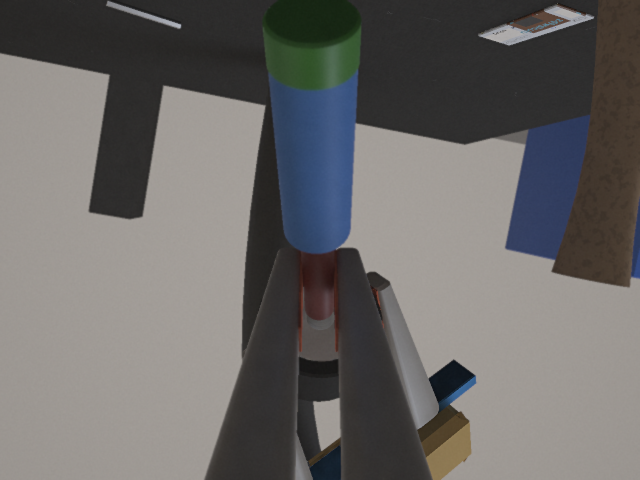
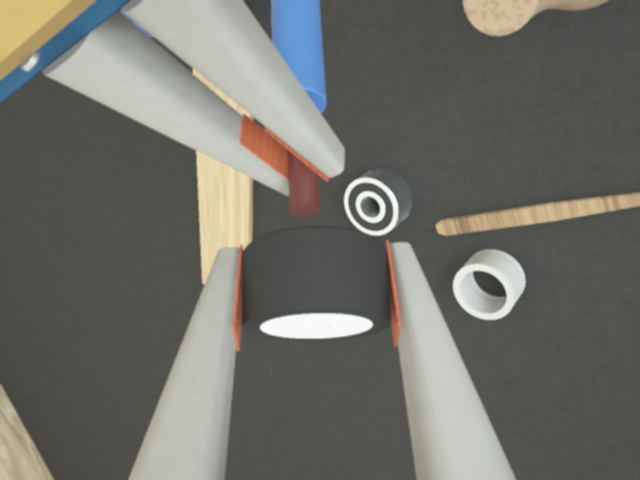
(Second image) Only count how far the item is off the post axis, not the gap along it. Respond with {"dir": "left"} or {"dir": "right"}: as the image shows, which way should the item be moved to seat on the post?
{"dir": "left"}
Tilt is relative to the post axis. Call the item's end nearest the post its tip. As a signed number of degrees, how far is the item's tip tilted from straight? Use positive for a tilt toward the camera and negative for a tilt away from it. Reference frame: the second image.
+5°
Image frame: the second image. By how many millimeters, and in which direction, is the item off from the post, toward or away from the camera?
2.7 mm away from the camera
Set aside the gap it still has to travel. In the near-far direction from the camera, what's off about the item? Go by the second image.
It's too far from the camera.
